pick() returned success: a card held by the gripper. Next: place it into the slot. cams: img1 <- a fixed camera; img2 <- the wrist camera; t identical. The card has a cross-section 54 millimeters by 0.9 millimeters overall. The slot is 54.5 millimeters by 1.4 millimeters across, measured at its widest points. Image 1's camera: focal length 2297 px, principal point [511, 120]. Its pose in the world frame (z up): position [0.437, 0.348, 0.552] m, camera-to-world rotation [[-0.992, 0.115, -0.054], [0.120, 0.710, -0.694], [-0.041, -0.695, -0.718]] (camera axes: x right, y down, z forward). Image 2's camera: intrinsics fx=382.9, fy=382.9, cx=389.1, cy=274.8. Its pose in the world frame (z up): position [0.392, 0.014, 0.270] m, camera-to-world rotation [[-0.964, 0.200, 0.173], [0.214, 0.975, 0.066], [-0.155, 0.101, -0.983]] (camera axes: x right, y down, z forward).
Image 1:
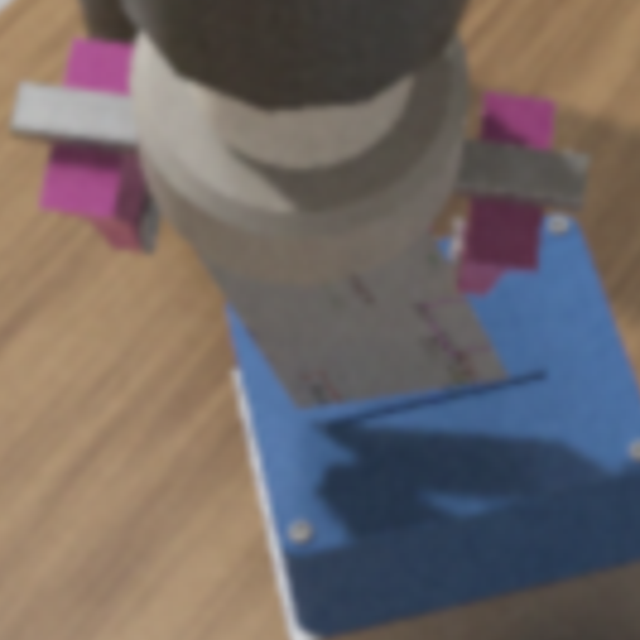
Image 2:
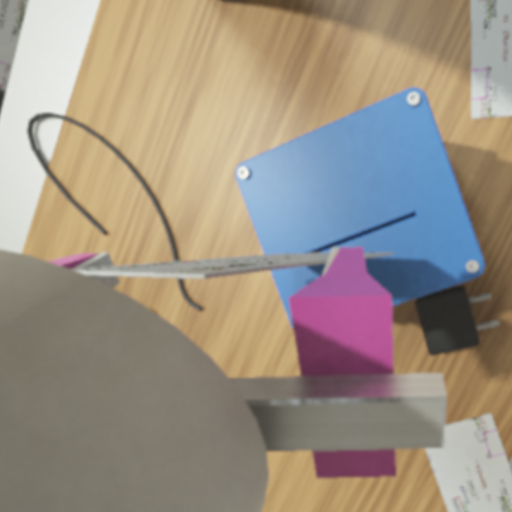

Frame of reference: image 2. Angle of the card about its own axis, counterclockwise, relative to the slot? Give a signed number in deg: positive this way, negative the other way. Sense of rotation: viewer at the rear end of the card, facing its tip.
-19
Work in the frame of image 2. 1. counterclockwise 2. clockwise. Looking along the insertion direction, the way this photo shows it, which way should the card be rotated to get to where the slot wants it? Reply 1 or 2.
1
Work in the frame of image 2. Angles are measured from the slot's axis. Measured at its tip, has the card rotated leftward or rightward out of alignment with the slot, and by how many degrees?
Rightward, 16°
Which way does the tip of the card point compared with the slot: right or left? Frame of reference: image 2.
Right
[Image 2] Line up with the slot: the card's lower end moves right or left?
Right
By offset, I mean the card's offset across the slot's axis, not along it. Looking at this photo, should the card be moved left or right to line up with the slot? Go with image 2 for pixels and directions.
It should be moved right.
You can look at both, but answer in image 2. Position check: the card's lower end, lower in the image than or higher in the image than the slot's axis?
Lower
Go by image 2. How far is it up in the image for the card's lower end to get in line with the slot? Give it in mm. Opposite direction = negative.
7.7
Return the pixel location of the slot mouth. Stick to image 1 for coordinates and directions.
[439, 398]
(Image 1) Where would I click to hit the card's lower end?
[401, 393]
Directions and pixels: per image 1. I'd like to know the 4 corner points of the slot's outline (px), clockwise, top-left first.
[332, 420], [542, 372], [543, 376], [334, 425]
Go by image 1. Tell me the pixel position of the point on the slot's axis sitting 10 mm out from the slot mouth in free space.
[436, 373]
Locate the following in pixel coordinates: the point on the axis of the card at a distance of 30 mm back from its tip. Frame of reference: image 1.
[356, 316]
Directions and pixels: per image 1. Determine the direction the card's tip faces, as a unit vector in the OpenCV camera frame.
[0.32, 0.67, 0.67]
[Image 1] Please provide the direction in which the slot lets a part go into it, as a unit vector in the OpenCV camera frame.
[0.04, 0.69, 0.72]
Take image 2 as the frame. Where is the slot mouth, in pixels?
[358, 235]
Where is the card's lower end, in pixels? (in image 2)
[334, 253]
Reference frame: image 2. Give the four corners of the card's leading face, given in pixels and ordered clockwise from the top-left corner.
[286, 253], [389, 252], [390, 254], [286, 255]
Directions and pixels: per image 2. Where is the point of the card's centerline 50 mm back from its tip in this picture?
[243, 262]
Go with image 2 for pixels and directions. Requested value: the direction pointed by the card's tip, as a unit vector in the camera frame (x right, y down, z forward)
[0.42, -0.10, 0.90]
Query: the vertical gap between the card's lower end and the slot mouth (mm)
11.3 mm
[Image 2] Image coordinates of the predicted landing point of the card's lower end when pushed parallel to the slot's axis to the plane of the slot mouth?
[342, 252]
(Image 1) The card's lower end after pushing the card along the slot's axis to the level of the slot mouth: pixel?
[405, 422]
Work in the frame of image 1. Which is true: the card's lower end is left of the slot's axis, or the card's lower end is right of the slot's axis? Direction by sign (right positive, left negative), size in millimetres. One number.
-8.8
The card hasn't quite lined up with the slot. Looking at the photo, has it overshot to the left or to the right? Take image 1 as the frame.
It has overshot to the left.
